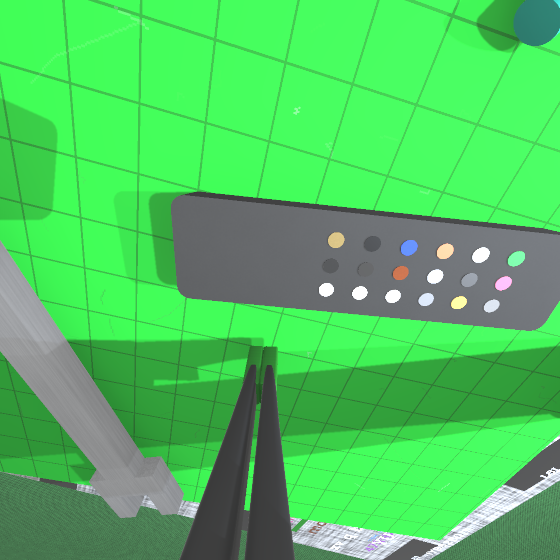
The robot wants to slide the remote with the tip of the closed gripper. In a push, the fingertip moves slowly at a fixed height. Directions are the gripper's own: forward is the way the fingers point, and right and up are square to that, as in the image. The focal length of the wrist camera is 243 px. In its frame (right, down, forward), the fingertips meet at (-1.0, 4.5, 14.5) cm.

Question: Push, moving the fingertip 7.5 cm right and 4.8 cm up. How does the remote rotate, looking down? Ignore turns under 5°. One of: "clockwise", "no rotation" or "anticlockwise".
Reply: anticlockwise
